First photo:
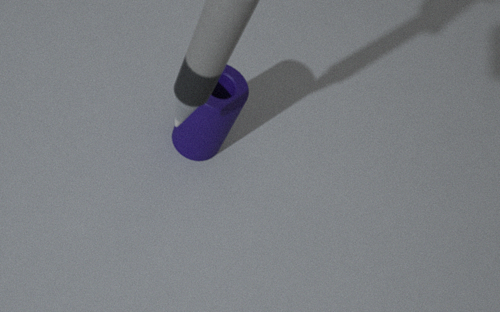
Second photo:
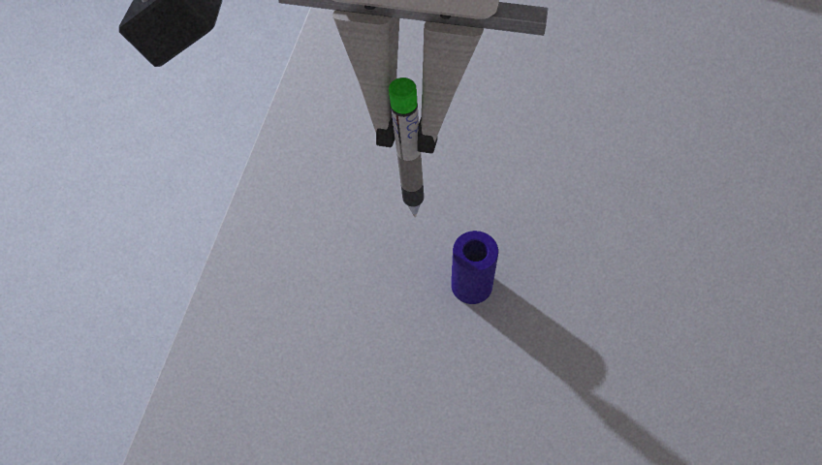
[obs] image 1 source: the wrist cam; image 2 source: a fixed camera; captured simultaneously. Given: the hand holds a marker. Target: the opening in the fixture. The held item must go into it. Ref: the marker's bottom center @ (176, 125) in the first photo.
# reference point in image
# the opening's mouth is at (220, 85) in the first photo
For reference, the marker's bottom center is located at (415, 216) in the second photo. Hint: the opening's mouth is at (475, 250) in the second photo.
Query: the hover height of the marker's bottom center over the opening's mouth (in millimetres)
14.1

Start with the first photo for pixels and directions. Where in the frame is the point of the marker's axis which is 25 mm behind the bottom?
(191, 91)

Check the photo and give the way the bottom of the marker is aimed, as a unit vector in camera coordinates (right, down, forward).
[-0.36, 0.43, 0.83]

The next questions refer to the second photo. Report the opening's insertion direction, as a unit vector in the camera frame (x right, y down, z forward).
[0.03, 0.49, 0.87]

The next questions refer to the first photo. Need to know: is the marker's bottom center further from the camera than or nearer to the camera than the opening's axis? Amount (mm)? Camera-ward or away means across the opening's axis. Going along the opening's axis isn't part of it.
40.9 mm nearer

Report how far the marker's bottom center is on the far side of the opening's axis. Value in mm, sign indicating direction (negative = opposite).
-40.9

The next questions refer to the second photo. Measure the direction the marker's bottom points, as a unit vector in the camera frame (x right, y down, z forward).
[0.05, 0.45, 0.89]

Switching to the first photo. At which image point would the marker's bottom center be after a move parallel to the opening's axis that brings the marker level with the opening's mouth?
(170, 142)

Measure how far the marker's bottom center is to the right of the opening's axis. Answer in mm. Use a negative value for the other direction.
-11.3

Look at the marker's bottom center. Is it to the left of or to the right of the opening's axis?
left

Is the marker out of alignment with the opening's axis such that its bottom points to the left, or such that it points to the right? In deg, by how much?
3 degrees left

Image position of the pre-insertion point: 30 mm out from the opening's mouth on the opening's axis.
(239, 43)

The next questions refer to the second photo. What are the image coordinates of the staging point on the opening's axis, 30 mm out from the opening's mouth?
(478, 227)

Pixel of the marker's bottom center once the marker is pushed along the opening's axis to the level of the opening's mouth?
(415, 227)

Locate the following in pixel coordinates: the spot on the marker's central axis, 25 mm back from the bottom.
(413, 197)

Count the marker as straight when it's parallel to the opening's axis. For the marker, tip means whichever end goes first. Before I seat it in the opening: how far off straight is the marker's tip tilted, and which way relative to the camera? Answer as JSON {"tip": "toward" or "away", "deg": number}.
{"tip": "away", "deg": 2}

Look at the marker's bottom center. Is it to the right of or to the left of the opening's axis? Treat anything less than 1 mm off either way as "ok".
left

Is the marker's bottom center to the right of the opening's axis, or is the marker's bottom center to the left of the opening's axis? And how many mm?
39.3 mm left
